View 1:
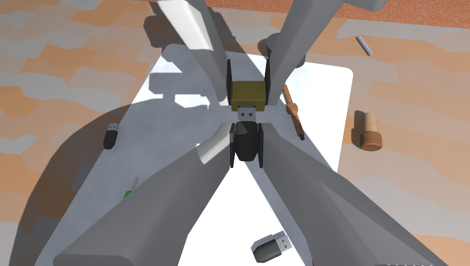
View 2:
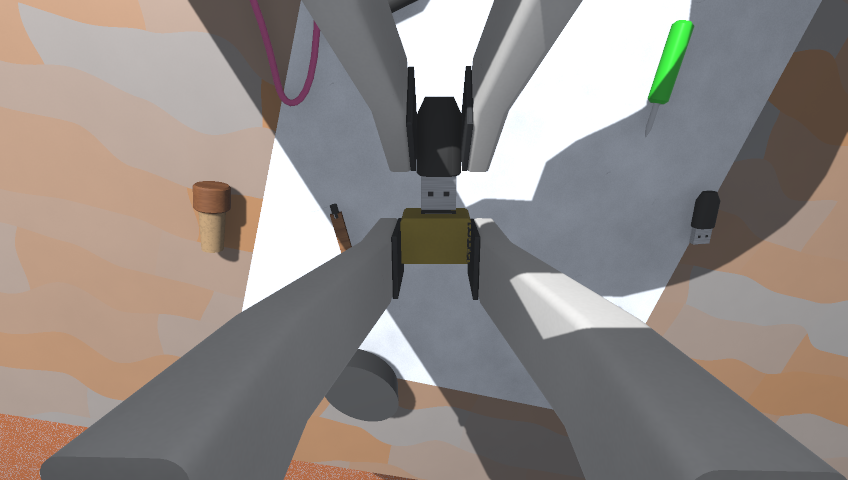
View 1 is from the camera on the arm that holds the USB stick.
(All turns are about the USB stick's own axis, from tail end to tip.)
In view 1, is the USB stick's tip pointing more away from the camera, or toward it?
Away
